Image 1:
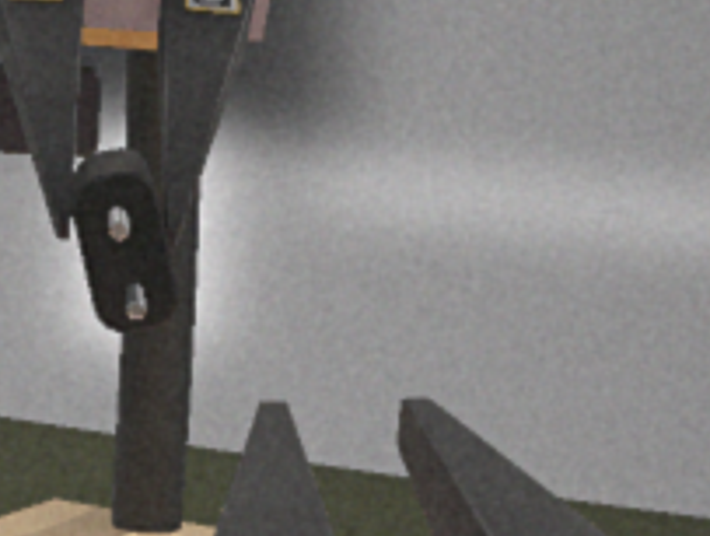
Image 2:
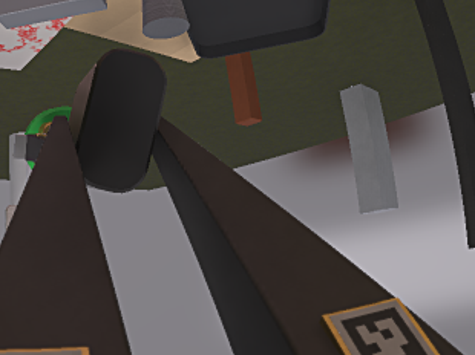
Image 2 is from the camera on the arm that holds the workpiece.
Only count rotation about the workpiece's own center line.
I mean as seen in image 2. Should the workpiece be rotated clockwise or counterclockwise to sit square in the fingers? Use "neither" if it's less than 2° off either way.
Counterclockwise

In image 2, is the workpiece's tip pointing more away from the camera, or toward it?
Away

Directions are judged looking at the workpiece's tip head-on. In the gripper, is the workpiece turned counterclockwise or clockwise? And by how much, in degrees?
Counterclockwise, 16°

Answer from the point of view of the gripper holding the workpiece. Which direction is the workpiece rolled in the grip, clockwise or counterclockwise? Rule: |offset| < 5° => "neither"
Clockwise
